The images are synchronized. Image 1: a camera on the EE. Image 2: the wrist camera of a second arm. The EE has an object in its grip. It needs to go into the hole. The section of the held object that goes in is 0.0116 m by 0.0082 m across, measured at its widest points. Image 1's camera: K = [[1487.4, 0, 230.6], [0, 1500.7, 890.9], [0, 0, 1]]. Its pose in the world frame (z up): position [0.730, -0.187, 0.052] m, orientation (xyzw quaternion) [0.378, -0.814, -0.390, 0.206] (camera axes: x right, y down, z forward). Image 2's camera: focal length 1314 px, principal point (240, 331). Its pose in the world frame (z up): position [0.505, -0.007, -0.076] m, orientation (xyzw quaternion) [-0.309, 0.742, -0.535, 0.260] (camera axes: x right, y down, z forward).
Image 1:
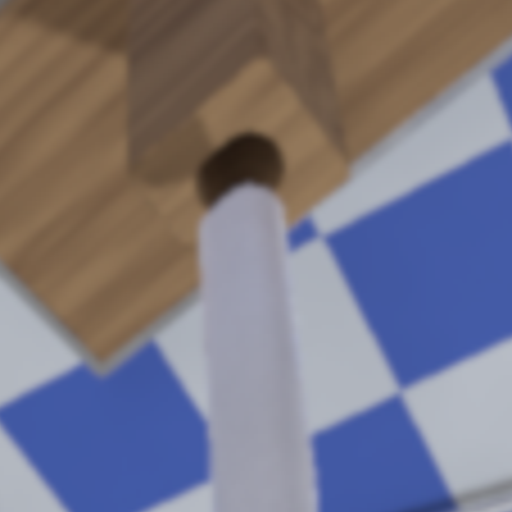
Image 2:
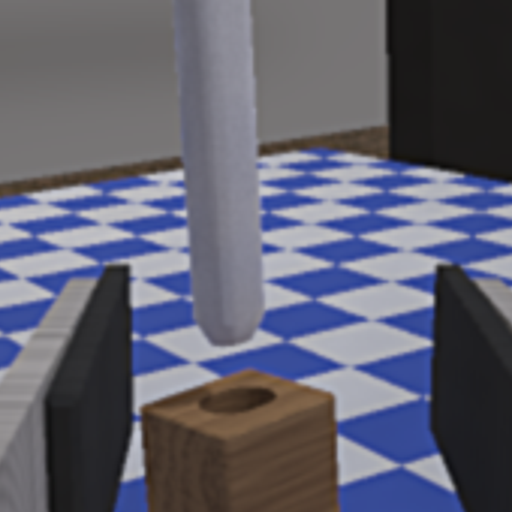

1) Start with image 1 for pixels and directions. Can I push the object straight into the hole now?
Yes. It's lined up and straight, so push it straight in.
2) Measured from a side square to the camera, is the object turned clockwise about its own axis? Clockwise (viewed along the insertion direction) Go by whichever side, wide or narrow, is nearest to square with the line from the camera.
no
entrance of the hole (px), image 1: (239, 175)
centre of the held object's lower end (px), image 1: (239, 209)
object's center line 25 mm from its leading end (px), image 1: (249, 320)
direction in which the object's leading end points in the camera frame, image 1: [-0.04, -0.80, 0.60]
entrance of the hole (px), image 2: (237, 400)
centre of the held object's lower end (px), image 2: (231, 340)
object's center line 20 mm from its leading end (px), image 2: (223, 209)
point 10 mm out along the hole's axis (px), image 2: (233, 337)
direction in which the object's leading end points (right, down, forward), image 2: [0.05, 0.95, 0.30]
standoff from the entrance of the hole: 9 mm
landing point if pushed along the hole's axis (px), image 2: (234, 399)
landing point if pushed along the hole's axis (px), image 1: (236, 173)
